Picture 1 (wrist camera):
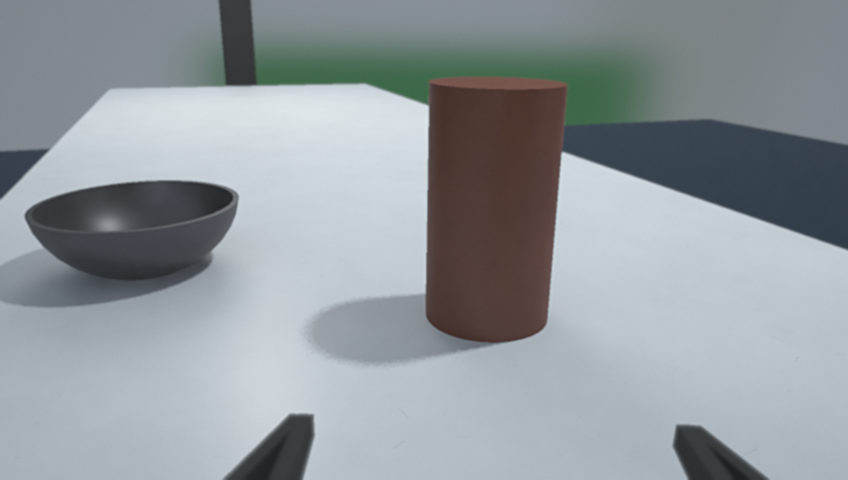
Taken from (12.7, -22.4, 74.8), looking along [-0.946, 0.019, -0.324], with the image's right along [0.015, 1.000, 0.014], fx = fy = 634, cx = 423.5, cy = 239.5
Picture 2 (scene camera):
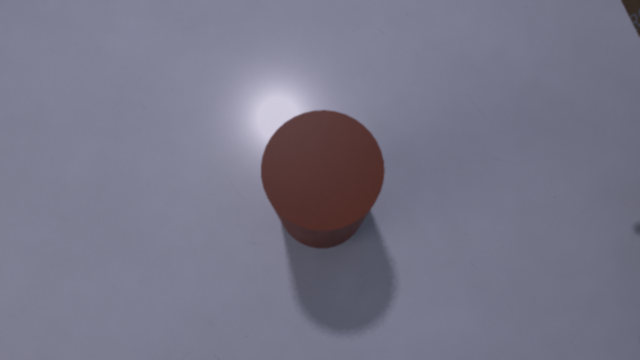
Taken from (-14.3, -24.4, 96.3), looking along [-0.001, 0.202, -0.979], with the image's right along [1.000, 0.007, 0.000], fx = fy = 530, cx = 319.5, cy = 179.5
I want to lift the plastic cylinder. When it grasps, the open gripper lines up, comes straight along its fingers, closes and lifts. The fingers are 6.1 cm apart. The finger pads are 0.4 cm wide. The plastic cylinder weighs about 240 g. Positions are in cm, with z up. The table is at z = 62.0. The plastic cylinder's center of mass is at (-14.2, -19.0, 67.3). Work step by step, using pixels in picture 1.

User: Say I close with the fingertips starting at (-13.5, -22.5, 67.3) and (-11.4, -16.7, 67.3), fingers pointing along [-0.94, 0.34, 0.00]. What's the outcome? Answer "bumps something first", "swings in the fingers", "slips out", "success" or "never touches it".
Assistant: Open fingertips: (411, 209) and (554, 224)
Their height above the table: 5.3 cm
Way in: clear.
The fingers overlap it by 0.9 cm from their tips.
They meet a corner or a slope.
That's too steep for friction to hold.
Answer: slips out
